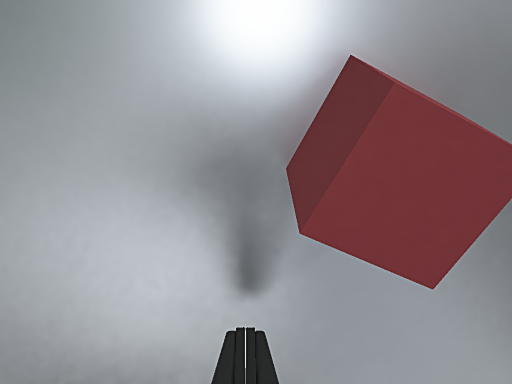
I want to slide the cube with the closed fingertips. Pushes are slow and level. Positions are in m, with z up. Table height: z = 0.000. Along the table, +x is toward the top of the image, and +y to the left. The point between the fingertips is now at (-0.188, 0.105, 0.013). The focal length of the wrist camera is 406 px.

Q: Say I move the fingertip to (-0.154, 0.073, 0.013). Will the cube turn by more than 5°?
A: Yes

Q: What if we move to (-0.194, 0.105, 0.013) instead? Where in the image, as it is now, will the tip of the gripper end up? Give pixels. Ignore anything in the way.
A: (245, 362)
